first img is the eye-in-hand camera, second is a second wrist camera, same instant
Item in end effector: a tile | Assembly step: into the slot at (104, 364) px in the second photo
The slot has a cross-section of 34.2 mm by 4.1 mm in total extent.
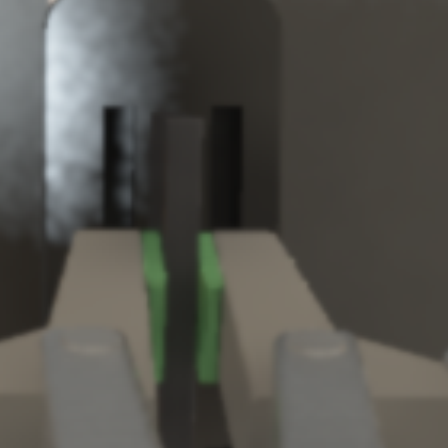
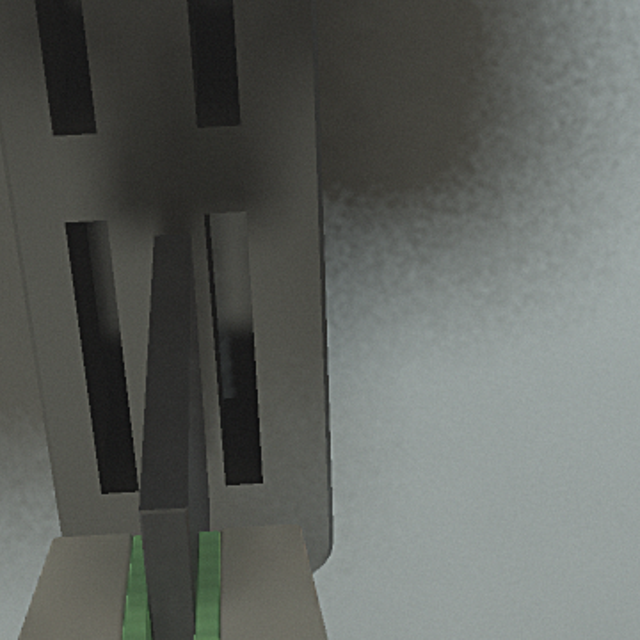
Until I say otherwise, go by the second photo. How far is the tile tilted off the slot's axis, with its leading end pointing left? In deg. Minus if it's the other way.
0

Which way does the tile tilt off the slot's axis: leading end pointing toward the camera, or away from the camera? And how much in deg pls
0°

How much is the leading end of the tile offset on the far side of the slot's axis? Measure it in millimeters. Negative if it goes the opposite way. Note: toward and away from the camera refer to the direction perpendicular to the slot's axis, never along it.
-1.6

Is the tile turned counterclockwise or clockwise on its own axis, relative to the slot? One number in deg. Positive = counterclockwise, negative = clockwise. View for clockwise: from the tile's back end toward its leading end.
-1
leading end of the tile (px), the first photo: x=161, y=249
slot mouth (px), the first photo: x=225, y=242
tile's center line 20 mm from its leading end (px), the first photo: x=169, y=269
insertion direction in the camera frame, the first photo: [0.02, -0.03, 1.00]
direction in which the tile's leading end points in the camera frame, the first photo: [0.02, -0.03, 1.00]
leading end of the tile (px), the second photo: x=183, y=376
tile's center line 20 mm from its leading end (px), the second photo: x=181, y=511
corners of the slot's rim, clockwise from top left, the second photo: x=64, y=222, x=107, y=220, x=139, y=491, x=101, y=494
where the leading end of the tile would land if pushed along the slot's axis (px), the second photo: x=183, y=355
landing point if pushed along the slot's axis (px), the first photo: x=160, y=246
